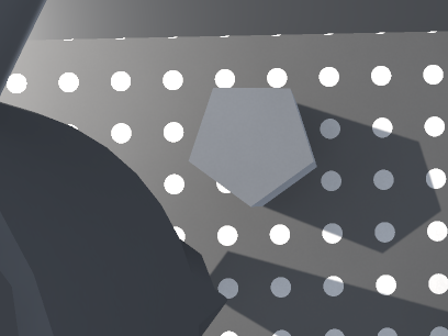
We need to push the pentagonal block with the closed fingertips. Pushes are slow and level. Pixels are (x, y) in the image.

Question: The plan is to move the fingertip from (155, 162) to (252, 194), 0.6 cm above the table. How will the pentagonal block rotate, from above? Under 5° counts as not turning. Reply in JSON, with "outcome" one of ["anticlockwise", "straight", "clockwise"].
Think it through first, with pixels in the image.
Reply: In the image, it goes mostly right.
The center of mass is at (257, 145). Projected to the push's height, it's at (261, 147).
The push's line passes below the center of mass.
Pushing right, below the center of mass, turns it counterclockwise.
Answer: {"outcome": "anticlockwise"}
